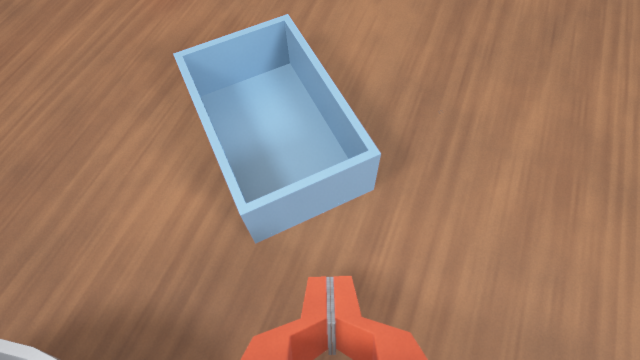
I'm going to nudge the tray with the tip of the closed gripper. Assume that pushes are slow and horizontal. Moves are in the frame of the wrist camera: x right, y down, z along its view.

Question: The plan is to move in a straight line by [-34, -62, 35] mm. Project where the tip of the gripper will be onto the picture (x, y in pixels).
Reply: [261, 149]

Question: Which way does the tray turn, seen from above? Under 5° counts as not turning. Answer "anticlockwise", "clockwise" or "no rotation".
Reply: clockwise
